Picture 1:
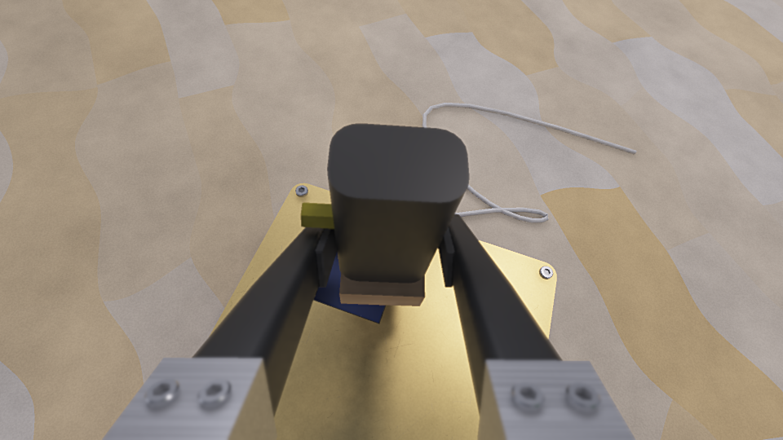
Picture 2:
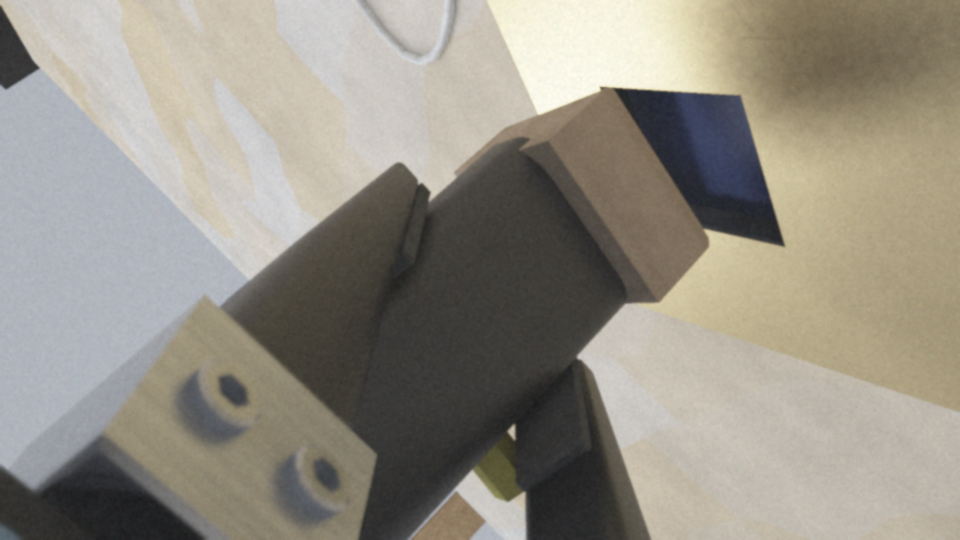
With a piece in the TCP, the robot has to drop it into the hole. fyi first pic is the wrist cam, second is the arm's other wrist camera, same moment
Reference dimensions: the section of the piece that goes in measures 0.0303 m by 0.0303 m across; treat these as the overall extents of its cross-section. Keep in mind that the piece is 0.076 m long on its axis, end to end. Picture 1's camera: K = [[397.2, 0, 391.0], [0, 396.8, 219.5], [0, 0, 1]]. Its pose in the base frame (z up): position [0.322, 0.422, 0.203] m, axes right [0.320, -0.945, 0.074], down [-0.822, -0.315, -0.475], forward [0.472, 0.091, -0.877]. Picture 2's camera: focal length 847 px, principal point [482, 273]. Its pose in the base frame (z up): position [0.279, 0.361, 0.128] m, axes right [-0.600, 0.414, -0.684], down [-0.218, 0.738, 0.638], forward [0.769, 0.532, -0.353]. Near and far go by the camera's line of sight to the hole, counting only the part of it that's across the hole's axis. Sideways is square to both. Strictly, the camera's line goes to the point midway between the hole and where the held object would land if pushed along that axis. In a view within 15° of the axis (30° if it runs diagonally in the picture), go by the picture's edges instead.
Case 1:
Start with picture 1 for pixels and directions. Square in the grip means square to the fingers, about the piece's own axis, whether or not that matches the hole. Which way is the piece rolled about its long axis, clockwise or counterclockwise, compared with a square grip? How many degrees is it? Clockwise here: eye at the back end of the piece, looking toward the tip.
clockwise, 1°
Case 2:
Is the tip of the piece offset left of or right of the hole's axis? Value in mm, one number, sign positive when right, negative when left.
10
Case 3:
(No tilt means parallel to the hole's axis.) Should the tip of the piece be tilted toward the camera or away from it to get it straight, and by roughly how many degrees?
Toward the camera, 3°
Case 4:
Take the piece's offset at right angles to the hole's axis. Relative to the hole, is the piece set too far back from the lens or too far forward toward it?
Too far forward toward the lens, 2 mm.
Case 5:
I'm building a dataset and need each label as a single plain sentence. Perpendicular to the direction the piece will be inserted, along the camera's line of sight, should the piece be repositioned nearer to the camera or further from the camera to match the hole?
It should be repositioned further from the camera.
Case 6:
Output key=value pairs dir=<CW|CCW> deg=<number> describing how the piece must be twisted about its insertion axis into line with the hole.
dir=CW deg=18
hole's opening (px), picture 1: [357, 278]
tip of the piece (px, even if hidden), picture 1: [381, 268]
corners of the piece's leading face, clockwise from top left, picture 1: [348, 234], [416, 237], [417, 305], [343, 302]
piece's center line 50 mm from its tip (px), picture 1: [390, 212]
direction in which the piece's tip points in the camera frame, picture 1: [-0.08, 0.44, 0.90]
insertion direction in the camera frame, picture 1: [-0.07, 0.47, 0.88]
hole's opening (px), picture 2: [689, 164]
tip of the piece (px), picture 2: [605, 178]
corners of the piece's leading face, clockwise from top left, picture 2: [514, 125], [612, 87], [709, 237], [600, 250]
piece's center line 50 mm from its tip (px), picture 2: [397, 380]
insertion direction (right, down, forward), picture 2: [0.68, -0.64, 0.35]
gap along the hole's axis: 18 mm
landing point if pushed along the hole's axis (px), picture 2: [668, 118]
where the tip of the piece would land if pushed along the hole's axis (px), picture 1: [379, 283]
